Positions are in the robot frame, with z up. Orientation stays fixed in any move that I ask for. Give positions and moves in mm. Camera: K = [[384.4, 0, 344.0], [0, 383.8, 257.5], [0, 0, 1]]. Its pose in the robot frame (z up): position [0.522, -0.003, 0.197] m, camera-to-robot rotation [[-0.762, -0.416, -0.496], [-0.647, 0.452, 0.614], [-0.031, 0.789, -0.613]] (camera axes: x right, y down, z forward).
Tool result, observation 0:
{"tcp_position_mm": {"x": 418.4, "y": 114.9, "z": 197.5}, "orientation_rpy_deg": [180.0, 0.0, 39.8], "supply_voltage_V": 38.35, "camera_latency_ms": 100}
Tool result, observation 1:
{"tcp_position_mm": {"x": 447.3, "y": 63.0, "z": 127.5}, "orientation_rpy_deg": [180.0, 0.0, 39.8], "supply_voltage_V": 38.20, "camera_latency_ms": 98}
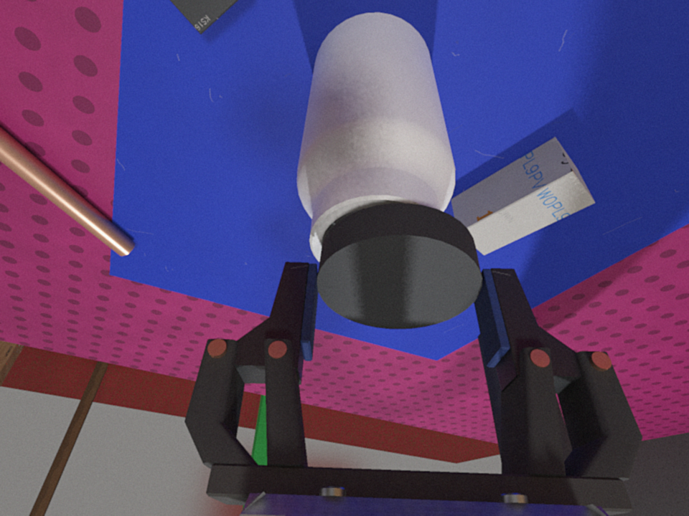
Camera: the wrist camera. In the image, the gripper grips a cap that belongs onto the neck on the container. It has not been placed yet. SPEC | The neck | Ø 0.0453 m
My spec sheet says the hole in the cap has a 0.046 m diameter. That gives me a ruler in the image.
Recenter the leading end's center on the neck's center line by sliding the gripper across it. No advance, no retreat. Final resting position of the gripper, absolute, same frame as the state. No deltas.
{"x": 452.0, "y": 67.4, "z": 127.5}
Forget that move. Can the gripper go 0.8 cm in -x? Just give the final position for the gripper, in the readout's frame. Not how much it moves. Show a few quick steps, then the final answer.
Now at {"x": 447.3, "y": 63.0, "z": 127.5}
Move by {"x": -8.0, "y": 0.0, "z": 0.0}
x: 447.3 - 8.0 = 439.3
y: 63.0 + 0.0 = 63.0
z: 127.5 + 0.0 = 127.5
Final answer: {"x": 439.3, "y": 63.0, "z": 127.5}
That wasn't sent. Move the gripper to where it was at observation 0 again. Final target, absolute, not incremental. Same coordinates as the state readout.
{"x": 418.4, "y": 114.9, "z": 197.5}
